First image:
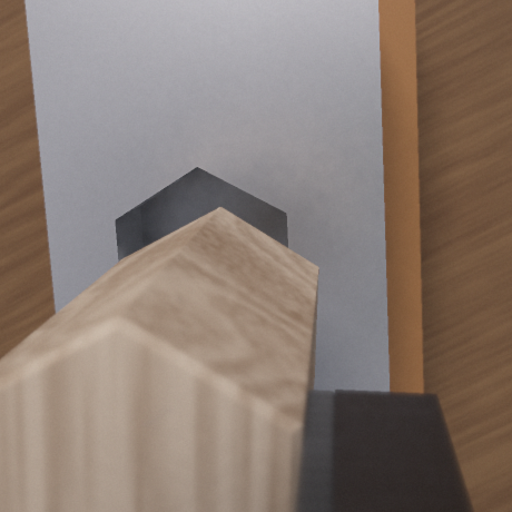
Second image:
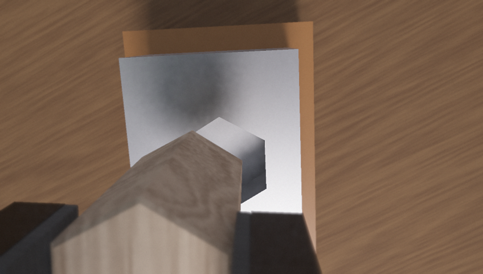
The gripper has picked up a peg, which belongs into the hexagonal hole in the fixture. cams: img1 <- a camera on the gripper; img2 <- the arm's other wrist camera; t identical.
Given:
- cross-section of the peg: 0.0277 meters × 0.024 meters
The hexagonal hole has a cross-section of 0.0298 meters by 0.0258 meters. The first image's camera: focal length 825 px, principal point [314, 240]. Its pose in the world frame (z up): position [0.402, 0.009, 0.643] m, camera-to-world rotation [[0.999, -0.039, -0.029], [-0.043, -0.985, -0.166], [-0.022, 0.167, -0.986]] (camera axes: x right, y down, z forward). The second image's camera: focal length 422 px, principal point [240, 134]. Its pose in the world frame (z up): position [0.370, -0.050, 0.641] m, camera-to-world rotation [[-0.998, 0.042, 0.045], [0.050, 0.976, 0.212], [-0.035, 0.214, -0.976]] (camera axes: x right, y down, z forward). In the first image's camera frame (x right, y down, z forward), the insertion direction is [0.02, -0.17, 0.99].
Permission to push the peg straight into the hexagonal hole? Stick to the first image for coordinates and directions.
Not yet. Roll the peg 5° anticlockwise, as seen from its back end. Move the peg 5.5 mm to the left and 1.9 mm toward the top of the picture. Then guide it straight in.
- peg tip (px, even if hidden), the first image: [220, 316]
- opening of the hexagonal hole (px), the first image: [203, 265]
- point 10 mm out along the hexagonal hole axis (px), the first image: [192, 279]
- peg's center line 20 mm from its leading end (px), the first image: [192, 372]
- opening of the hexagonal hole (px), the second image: [222, 166]
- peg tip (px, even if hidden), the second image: [192, 185]
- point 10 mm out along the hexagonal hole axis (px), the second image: [219, 177]
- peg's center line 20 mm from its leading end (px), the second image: [178, 217]
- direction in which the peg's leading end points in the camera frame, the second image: [0.03, -0.19, 0.98]
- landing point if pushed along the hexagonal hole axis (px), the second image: [203, 160]
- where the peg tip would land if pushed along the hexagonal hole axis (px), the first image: [240, 277]
